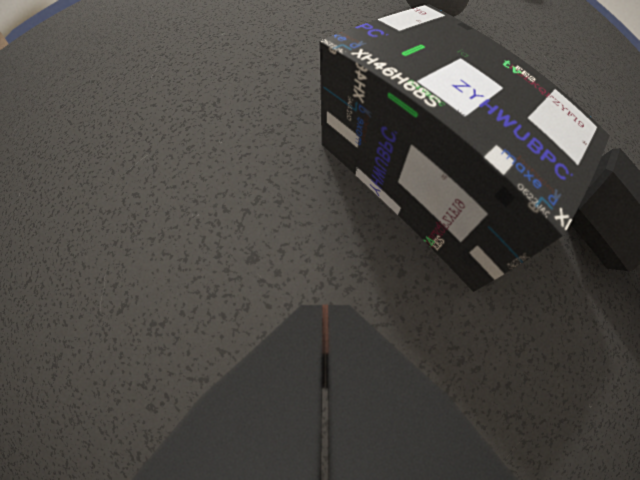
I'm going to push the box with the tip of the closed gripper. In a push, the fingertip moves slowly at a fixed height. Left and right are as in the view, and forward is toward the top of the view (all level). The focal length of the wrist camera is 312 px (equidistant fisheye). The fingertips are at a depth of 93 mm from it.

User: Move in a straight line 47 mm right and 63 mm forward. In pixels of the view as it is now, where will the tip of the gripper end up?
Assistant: (440, 157)

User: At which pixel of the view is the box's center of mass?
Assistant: (459, 133)

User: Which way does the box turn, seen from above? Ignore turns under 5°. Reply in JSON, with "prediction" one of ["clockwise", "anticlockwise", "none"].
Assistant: {"prediction": "none"}

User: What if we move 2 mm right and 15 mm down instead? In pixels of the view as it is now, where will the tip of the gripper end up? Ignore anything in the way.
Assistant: (331, 326)
